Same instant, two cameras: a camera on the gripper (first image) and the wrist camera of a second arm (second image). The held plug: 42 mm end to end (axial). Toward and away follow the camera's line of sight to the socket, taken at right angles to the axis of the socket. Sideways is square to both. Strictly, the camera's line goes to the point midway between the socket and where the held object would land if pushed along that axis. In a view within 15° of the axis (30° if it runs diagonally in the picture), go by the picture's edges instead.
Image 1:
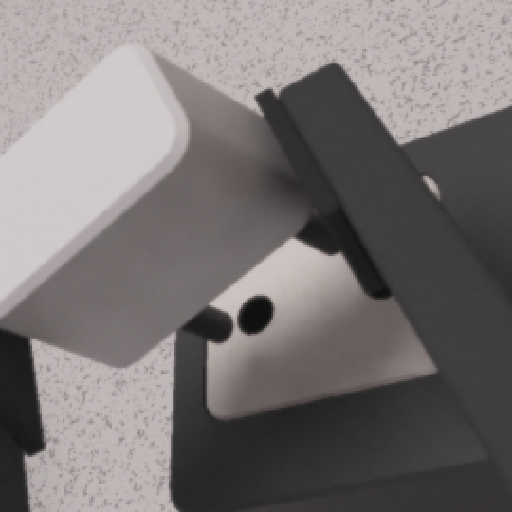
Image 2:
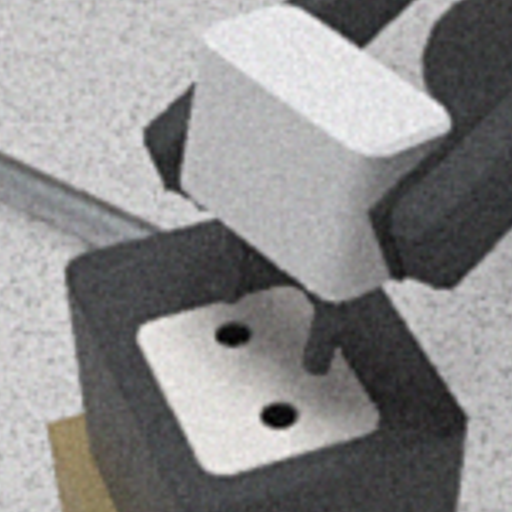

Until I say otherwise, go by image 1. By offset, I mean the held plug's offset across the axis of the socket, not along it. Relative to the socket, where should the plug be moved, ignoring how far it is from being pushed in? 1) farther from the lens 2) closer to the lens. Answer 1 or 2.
1

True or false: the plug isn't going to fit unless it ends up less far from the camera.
False

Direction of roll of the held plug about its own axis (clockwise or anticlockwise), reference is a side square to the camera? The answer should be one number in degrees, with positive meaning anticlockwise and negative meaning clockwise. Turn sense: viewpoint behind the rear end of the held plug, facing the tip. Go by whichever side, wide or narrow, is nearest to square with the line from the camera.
-32

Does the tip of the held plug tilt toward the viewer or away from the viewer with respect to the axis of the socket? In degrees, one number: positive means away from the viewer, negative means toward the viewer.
8

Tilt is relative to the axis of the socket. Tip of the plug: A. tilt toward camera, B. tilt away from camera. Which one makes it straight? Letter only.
A

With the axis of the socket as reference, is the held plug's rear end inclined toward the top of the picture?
no

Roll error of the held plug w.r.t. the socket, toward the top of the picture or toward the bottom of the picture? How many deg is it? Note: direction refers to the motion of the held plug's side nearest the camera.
up, 22 degrees

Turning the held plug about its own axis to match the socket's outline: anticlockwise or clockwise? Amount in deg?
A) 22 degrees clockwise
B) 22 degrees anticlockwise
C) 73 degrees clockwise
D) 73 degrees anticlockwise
A

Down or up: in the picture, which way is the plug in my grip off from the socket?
down

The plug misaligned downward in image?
Yes
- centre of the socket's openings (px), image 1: [317, 297]
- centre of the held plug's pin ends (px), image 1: [277, 285]
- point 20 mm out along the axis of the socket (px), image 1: [225, 224]
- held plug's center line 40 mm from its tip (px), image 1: [66, 186]
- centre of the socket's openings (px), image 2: [255, 374]
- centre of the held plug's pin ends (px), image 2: [270, 332]
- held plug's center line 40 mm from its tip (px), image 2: [324, 88]
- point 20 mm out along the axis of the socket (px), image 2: [253, 270]
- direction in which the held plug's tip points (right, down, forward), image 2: [-0.18, 0.65, 0.74]
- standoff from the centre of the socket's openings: 8.1 mm
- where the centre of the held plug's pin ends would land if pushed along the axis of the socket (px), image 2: [270, 373]
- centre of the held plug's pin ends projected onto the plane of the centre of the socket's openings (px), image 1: [313, 313]

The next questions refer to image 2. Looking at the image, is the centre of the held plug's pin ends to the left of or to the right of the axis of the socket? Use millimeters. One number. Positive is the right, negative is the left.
2.3

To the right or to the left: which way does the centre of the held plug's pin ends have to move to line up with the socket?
left
